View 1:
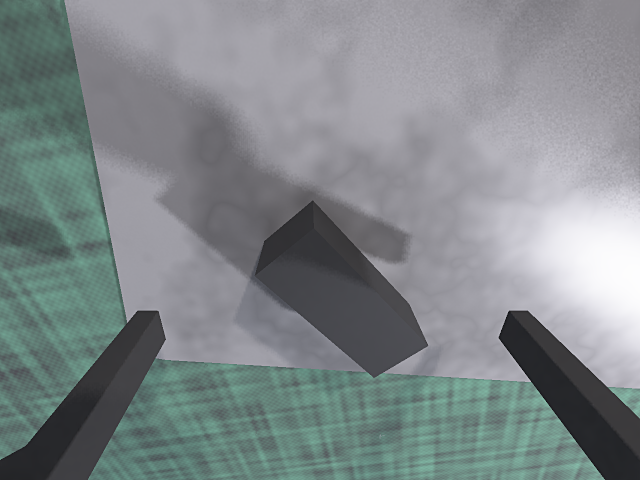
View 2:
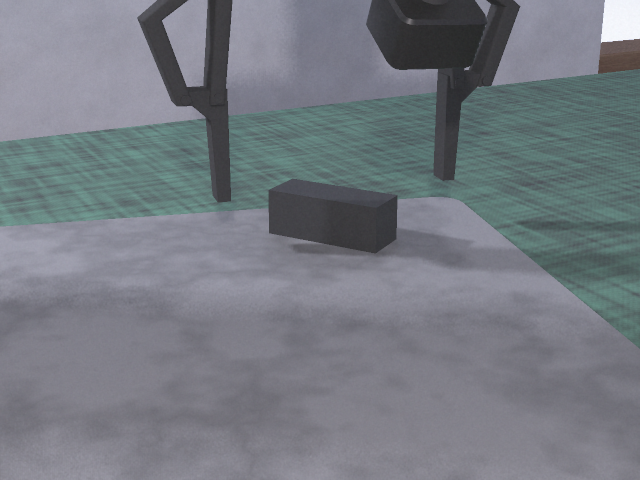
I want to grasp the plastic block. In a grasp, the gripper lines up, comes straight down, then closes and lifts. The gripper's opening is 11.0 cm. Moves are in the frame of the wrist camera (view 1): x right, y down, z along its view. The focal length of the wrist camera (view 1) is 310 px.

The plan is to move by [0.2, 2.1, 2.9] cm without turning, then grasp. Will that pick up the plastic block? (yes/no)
no
